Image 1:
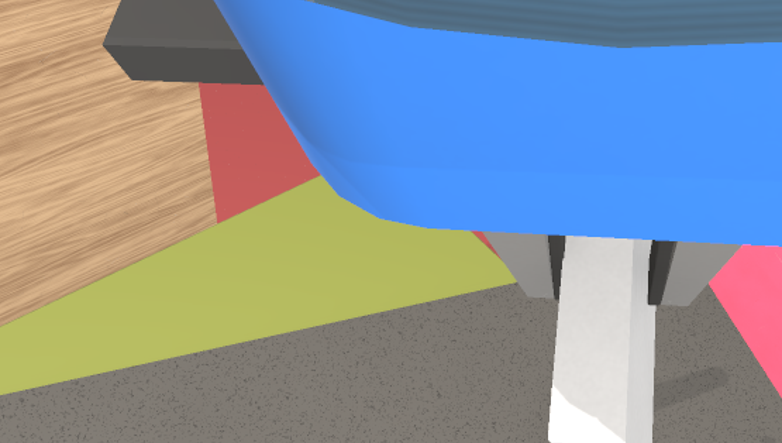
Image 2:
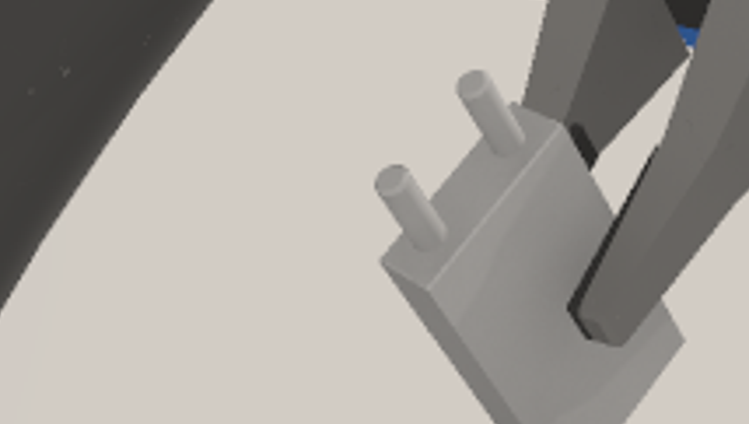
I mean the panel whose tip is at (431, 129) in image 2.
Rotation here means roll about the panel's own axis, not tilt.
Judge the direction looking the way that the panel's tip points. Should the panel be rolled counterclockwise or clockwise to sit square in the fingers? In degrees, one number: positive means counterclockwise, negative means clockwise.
-10
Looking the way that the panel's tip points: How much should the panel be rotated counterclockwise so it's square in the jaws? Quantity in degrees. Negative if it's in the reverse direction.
-10
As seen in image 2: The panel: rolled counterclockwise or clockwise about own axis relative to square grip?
clockwise
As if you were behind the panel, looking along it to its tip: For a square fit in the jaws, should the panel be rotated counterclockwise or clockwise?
clockwise
